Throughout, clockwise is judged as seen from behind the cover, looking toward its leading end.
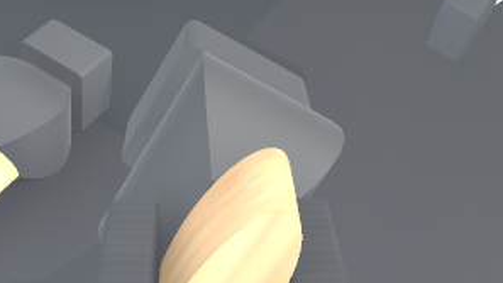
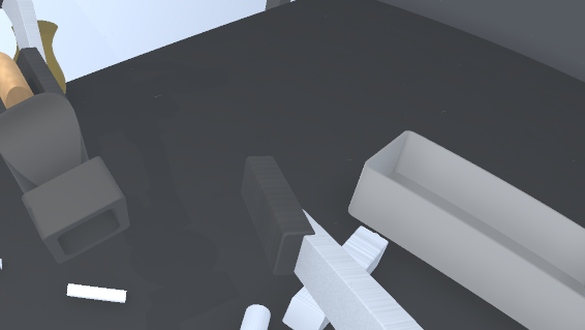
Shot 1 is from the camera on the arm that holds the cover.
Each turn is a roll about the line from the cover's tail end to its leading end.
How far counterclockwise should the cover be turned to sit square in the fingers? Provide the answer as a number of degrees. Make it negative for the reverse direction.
30
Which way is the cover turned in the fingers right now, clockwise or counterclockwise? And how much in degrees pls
clockwise, 30°
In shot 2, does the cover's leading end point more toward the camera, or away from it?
toward
